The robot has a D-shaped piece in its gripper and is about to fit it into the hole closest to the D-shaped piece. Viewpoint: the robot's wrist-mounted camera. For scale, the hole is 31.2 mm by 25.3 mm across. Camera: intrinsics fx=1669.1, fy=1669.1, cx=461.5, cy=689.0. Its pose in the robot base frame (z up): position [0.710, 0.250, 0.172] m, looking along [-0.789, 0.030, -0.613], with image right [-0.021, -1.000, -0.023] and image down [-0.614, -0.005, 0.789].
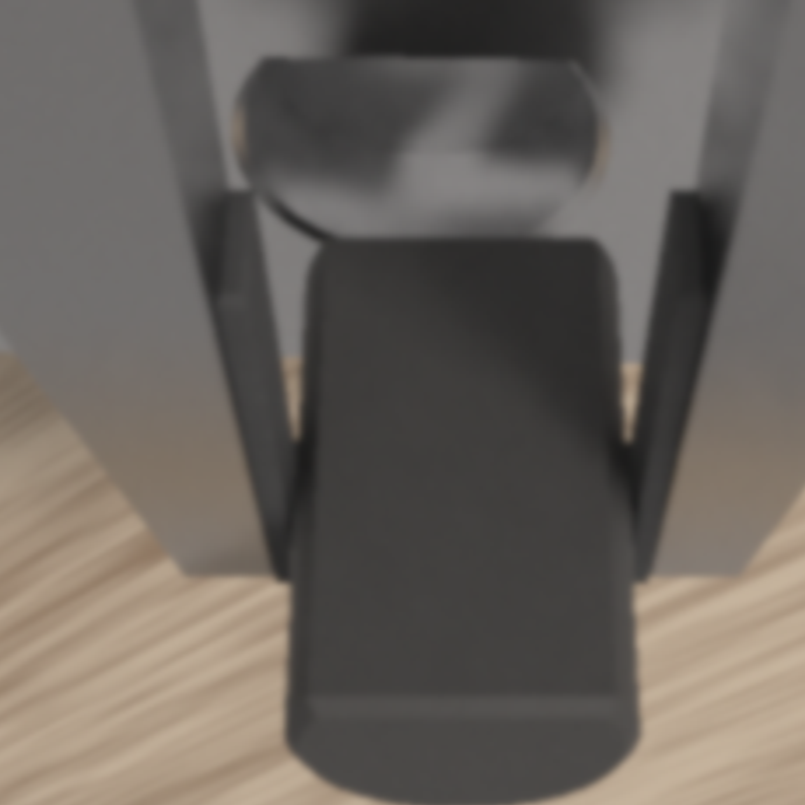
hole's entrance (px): (421, 149)
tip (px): (461, 287)
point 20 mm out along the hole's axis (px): (413, 340)
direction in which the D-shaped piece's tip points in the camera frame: [0.00, -0.91, 0.42]
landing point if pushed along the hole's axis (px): (464, 182)
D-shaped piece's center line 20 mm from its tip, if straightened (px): (456, 487)
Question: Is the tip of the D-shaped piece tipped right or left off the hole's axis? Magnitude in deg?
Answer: left, 1.3°
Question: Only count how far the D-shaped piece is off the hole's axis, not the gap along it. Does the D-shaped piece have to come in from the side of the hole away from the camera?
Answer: Yes
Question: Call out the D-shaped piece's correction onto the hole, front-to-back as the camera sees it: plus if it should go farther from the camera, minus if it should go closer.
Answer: -4.1 mm
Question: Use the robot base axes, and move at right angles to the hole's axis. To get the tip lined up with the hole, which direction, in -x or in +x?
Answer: +x
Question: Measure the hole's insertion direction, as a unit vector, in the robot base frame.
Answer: [0.25, -0.01, -0.97]
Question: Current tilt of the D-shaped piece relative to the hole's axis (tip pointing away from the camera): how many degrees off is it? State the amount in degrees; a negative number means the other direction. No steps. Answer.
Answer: 1.7
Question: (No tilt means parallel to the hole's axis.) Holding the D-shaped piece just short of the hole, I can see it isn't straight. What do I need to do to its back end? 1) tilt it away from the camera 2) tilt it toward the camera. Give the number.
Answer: 1
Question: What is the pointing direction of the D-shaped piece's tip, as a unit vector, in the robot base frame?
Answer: [0.23, 0.02, -0.97]
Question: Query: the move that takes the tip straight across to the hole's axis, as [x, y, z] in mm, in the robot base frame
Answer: [4.2, 3.7, 1.1]
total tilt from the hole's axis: 2.2°
